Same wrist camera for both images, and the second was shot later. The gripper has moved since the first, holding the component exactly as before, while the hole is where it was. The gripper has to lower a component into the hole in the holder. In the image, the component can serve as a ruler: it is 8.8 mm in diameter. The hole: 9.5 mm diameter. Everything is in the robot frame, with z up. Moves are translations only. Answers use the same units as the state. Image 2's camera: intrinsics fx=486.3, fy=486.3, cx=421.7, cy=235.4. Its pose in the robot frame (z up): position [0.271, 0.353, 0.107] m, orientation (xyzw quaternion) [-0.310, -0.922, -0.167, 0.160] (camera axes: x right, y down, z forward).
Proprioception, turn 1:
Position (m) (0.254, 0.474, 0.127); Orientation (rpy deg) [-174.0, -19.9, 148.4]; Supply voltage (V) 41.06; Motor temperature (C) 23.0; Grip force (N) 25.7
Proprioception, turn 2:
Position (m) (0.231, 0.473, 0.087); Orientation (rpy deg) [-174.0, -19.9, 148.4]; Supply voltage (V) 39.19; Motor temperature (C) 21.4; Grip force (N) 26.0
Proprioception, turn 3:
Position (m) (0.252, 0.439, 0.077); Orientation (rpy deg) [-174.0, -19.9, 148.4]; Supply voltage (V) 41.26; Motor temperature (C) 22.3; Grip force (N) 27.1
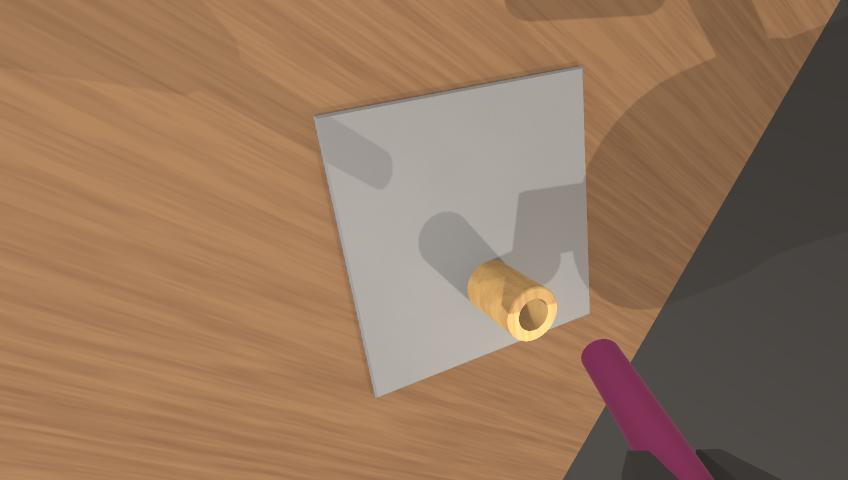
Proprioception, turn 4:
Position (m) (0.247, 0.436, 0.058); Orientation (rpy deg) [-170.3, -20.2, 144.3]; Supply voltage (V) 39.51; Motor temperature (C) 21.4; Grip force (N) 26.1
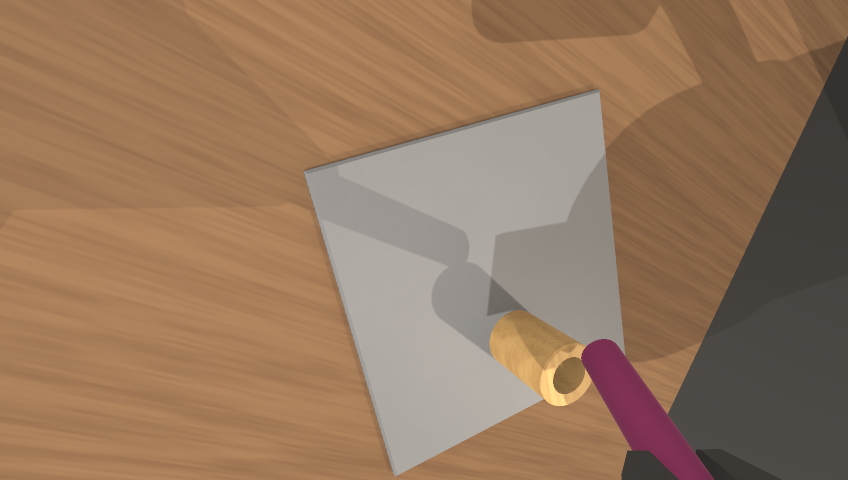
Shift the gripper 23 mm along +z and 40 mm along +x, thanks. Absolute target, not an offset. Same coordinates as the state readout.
(0.287, 0.436, 0.081)
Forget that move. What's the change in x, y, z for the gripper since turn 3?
(-0.005, -0.003, -0.019)
